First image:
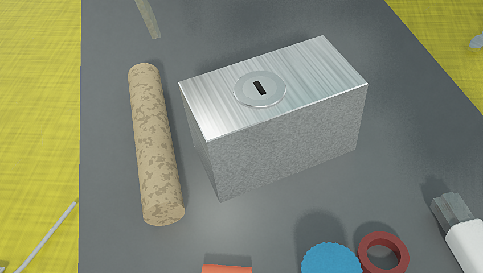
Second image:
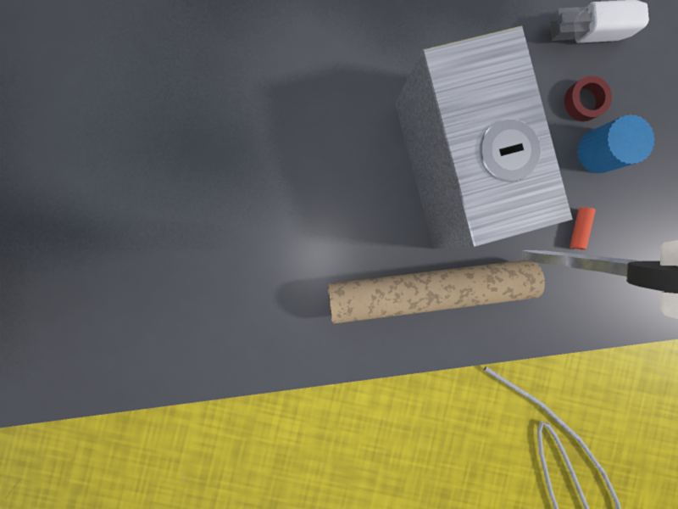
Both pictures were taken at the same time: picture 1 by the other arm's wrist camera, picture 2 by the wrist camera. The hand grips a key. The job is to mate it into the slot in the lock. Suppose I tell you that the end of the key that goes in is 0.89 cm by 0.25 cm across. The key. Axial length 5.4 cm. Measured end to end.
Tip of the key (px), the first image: (157, 35)
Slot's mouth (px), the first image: (259, 87)
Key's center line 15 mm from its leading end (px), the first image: (144, 7)
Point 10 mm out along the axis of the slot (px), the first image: (258, 70)
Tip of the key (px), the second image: (525, 254)
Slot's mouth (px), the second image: (511, 149)
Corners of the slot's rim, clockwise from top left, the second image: (498, 149), (522, 143), (524, 150), (500, 156)
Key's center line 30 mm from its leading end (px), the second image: (629, 267)
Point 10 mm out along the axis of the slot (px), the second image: (527, 140)
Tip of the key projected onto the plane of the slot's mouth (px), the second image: (483, 254)
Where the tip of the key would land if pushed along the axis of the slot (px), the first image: (170, 84)
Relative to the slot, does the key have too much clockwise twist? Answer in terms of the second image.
Yes.
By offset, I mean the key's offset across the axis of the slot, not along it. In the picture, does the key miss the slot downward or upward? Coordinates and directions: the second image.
It misses downward in the picture.
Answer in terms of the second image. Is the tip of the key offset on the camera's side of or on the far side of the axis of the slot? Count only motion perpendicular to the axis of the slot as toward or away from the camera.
Camera's side
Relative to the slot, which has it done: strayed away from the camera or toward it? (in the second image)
toward
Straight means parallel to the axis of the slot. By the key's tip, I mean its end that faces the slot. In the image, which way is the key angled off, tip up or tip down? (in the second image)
Tip up
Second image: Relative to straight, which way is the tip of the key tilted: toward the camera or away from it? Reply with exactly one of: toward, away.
toward
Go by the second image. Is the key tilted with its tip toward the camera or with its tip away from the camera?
It's tilted 7° with its tip toward the camera.
